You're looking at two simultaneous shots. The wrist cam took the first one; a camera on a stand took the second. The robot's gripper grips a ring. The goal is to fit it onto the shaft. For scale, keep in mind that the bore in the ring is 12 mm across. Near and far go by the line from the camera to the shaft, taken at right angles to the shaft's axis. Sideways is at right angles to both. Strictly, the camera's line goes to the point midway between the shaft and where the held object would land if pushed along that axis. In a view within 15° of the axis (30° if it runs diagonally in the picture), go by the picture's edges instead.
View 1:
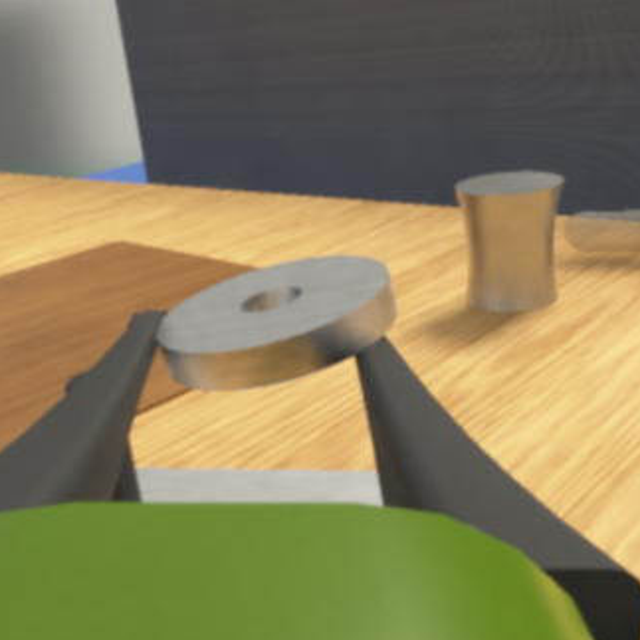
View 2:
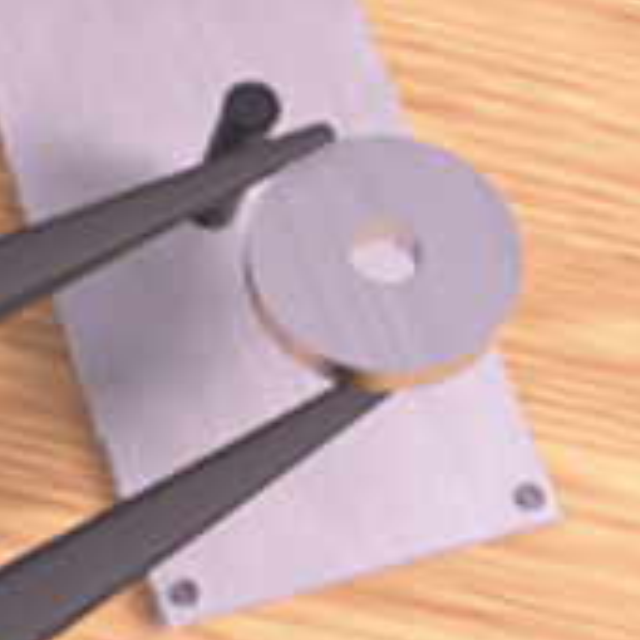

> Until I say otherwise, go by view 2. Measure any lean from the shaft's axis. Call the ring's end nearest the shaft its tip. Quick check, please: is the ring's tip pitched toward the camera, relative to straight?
Yes
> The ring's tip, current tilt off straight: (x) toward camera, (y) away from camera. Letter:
x
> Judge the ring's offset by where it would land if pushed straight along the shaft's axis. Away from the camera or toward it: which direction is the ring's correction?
Away from the camera.
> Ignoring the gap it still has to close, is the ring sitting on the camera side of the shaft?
Yes
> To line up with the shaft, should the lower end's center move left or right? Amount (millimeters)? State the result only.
left, 32 mm
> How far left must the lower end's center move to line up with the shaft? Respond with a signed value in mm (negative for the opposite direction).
32
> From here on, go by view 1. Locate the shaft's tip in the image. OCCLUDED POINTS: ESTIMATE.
(90, 378)
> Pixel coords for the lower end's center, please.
(281, 335)
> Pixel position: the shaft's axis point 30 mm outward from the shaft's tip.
(57, 228)
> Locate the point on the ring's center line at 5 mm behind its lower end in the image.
(274, 311)
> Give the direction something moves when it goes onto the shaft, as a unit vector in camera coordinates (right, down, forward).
[0.12, 0.93, 0.35]
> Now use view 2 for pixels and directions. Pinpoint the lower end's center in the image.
(379, 272)
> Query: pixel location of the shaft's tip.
(252, 104)
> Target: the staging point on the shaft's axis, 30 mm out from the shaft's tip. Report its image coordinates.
(285, 23)
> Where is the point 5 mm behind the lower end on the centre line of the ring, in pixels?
(383, 258)
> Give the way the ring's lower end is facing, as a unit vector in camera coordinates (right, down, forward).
[0.07, 0.43, 0.90]
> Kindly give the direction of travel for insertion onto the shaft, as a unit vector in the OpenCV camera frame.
[0.00, 0.32, 0.95]
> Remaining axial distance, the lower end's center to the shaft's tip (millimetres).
4 mm
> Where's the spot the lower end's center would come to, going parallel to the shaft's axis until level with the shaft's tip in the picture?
(373, 282)
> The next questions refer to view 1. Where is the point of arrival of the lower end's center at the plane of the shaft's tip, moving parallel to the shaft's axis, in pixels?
(284, 356)
